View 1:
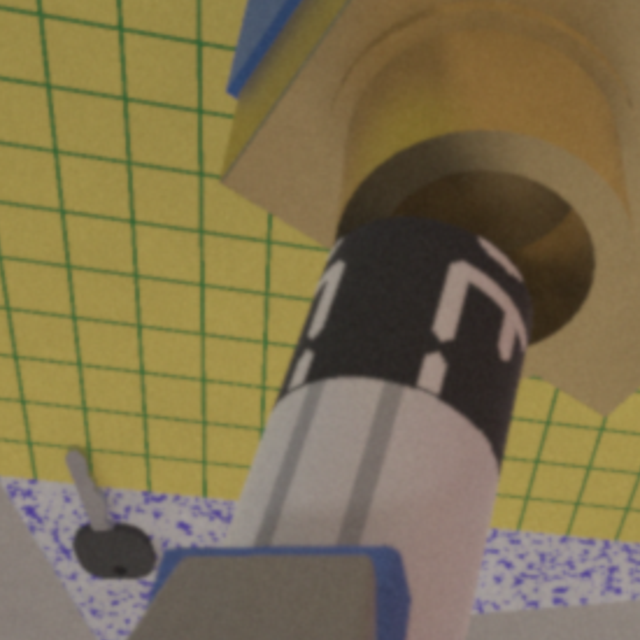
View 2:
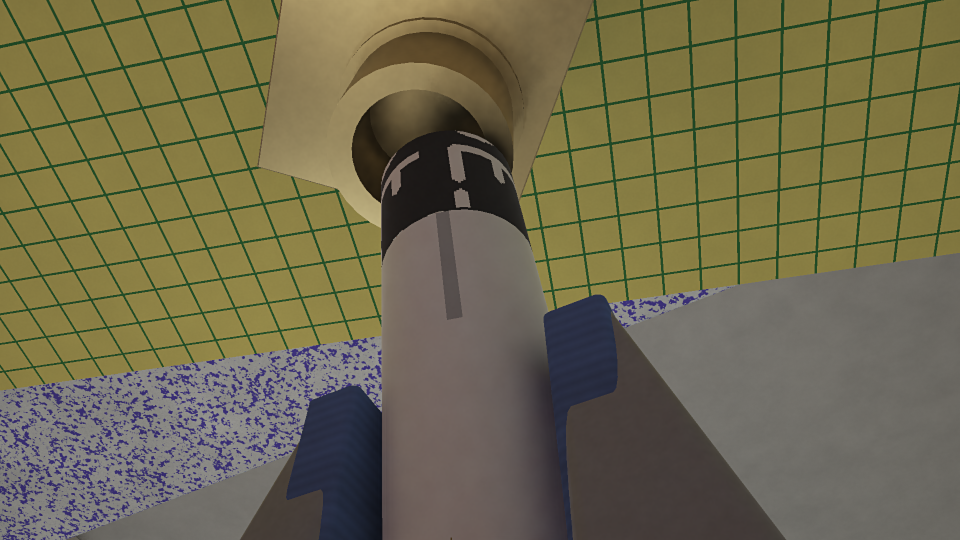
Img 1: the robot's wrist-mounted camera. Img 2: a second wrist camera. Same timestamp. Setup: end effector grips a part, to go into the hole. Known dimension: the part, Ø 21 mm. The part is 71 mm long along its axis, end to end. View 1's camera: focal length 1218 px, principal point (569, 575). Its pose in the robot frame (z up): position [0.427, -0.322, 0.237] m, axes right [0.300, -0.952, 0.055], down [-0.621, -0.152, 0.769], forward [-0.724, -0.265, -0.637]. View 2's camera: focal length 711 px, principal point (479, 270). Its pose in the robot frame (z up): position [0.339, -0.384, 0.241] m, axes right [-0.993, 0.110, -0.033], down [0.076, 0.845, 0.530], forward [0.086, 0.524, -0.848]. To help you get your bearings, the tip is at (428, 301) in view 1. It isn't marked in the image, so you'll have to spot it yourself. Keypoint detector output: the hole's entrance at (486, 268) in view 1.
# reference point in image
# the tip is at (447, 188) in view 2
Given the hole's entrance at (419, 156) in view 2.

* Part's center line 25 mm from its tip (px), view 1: (373, 495)
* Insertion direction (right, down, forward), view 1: [-0.05, -0.77, 0.64]
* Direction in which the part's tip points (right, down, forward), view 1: [0.13, -0.81, 0.57]
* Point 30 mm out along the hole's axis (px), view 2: (394, 252)
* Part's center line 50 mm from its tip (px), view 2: (481, 446)
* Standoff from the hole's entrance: 0.002 m
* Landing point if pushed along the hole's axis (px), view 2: (448, 182)
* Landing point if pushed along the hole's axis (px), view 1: (428, 288)
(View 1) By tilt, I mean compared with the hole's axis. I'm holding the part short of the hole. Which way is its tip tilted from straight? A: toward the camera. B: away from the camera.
A
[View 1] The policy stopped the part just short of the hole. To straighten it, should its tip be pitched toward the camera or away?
Its tip should be pitched away from the camera.
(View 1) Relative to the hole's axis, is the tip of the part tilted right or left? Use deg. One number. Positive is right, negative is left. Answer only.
10.1
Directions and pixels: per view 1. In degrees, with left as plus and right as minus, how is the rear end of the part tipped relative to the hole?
+10.1°
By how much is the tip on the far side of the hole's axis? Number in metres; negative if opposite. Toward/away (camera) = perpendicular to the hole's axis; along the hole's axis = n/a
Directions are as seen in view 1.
0.003
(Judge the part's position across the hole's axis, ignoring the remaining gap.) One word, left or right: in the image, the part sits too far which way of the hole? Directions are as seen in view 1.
left
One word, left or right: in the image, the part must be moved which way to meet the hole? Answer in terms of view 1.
right
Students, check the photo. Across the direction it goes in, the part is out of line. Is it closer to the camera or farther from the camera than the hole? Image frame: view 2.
Farther
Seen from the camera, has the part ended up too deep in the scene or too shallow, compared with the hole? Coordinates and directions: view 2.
Too deep
